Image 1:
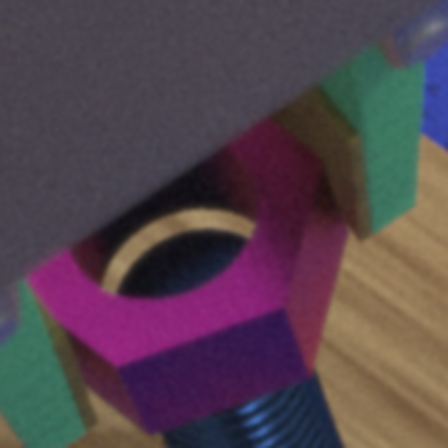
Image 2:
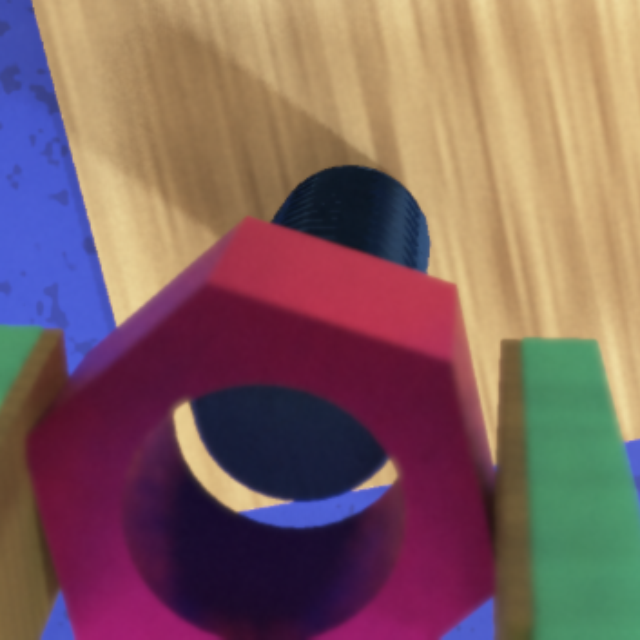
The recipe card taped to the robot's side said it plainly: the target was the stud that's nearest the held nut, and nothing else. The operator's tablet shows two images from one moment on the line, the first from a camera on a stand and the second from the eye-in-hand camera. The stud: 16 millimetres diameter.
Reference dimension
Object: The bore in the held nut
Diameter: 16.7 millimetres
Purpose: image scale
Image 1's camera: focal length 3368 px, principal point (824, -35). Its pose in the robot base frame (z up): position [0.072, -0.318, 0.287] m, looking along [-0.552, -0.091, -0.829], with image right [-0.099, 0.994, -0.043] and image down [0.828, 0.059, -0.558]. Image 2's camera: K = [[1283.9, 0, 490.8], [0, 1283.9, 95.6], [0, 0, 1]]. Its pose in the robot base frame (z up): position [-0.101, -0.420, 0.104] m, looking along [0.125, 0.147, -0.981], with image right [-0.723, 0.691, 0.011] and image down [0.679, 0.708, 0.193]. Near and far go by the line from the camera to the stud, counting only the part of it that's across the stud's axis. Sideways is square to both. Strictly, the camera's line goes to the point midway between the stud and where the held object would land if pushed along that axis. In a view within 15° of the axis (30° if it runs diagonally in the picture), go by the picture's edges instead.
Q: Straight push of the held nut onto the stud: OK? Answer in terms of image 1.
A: Yes. It's lined up and straight, so push it straight on.
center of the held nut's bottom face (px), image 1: (192, 290)
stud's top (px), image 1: (196, 299)
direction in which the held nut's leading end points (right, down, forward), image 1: [0.04, 0.56, 0.83]
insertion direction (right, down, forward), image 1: [0.04, 0.56, 0.83]
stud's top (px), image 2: (298, 405)
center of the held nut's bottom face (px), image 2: (295, 416)
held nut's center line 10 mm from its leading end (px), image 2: (272, 487)
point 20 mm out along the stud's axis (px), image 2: (249, 560)
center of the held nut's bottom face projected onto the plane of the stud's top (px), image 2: (298, 405)
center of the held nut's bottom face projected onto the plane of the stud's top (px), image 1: (196, 299)
